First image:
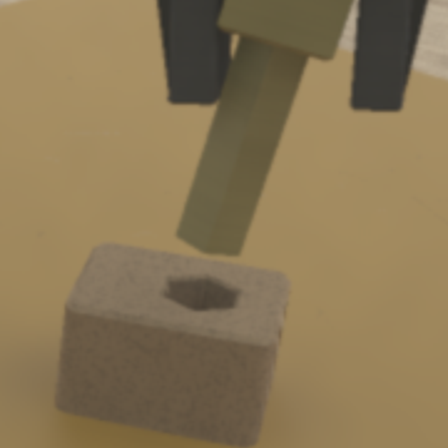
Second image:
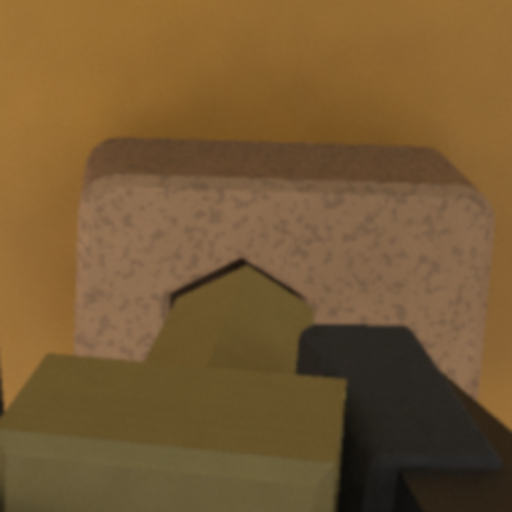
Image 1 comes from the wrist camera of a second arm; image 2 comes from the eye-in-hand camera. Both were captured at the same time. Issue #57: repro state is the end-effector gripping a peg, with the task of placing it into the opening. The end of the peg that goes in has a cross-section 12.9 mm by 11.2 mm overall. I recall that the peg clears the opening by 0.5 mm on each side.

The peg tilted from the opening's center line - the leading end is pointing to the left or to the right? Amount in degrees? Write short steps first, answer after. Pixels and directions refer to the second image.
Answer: Leading end at [242, 341]
30 mm back along its center line: [200, 462]
If it were straight, that would be at [270, 467]
The difference has a component of 67.3 px to the left
At about 15.28 px/mm, that's 67.3 / 15.28 = 4.4 mm
Its tail end leans asin(4.4 / 30) = 8° that way, so its leading end points to the right
Final answer: Right, 8°
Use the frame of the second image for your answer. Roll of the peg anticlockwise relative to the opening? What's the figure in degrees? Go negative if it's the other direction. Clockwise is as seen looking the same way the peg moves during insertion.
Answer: 0
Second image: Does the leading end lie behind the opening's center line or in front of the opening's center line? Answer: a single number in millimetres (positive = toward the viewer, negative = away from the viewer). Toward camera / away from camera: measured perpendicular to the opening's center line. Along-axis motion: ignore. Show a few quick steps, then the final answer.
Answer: The second image: leading end at [242, 341], opening at [236, 335]
The first image: leading end at [209, 239], opening at [201, 292]
Let g be the gap along the axis, d the offset away from the second image's camera, and s the offset to the right in the second image
s ≈ 0.4 mm
In the second image it looks 0.6 mm out along the axis: 0.28 g + 0.96 d = 0.6
In the first image it looks 9.1 mm out along the axis: 0.9 g + 0.43 d - 0.08 s = 9.1
Solving: g = 11.4 mm, d = -2.7 mm
Final answer: 2.7
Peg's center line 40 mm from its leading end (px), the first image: [285, 12]
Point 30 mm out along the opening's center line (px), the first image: [226, 128]
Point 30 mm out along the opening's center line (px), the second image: [260, 448]
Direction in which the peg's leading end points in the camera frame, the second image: [0.27, -0.24, 0.93]
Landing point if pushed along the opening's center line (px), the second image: [235, 305]
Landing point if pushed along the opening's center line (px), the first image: [200, 299]
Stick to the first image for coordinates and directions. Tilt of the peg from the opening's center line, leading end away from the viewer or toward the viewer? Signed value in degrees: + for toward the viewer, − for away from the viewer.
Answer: -1
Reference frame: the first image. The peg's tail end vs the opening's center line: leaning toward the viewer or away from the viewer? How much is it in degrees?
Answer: Toward, 1°
